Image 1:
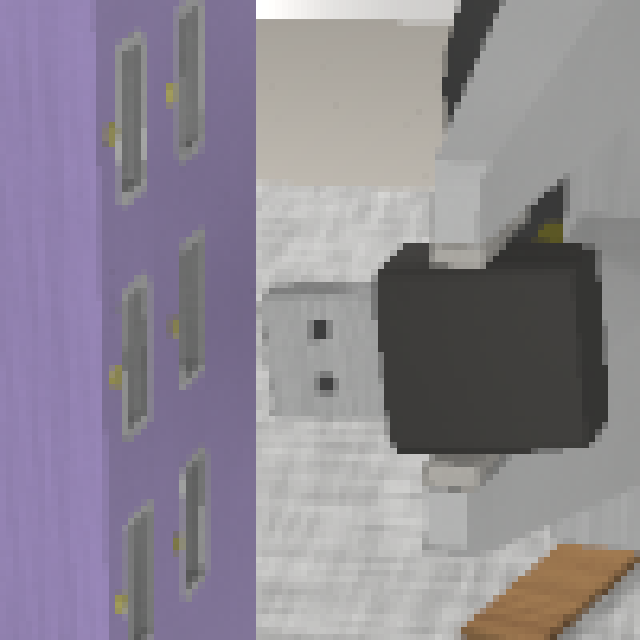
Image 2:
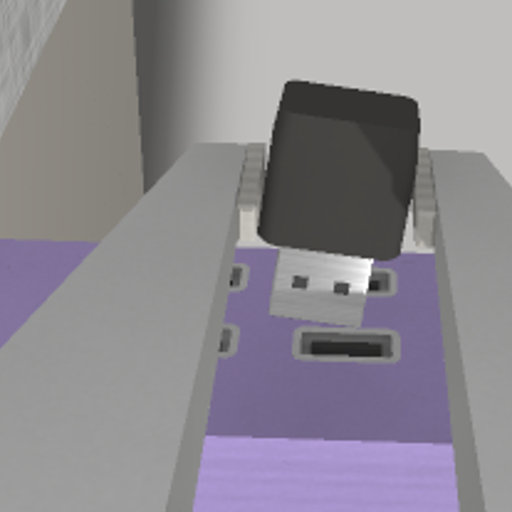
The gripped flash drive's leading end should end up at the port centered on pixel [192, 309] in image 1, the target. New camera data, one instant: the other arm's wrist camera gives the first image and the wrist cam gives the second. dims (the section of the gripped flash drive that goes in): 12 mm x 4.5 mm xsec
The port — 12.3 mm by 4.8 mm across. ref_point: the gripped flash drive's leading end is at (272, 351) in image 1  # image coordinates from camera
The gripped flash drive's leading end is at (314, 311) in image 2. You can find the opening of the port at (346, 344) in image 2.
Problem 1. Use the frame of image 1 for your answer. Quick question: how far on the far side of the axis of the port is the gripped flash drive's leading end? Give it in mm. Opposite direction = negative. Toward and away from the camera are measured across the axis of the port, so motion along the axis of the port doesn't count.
+4.1
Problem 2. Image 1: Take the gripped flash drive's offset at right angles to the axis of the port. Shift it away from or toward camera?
Toward
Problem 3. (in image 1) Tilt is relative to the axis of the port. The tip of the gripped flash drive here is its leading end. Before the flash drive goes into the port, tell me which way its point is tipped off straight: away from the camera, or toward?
Away
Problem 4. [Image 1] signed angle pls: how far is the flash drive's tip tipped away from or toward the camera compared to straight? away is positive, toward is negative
+2.6°
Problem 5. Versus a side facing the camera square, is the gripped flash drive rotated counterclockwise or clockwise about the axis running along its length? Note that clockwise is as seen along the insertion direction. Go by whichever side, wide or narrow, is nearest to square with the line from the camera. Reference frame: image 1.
counterclockwise
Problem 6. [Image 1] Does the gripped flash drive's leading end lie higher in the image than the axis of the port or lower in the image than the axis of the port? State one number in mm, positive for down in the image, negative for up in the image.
+3.1
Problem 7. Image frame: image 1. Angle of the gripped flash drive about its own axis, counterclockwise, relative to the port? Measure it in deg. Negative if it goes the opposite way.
0.0
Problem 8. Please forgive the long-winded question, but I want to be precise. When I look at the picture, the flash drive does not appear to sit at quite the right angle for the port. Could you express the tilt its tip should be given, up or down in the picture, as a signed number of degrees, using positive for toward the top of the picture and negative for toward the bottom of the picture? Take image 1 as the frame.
+6.6°
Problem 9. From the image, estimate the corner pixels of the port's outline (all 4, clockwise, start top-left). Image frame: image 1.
(182, 253), (200, 238), (201, 362), (183, 379)
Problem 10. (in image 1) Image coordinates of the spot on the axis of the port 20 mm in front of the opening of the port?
(398, 330)
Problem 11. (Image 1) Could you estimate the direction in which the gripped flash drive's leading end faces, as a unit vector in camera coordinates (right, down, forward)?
[-0.90, -0.03, 0.44]
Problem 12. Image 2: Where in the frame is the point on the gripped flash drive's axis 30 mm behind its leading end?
(351, 106)
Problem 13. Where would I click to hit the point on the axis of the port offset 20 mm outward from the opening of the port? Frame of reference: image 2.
(351, 214)
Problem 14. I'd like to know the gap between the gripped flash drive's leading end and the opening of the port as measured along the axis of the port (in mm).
7.0 mm
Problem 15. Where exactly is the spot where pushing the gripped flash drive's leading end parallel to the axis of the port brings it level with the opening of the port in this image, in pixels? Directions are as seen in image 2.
(313, 357)
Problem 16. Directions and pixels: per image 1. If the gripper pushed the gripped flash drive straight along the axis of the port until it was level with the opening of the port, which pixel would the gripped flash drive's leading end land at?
(202, 343)
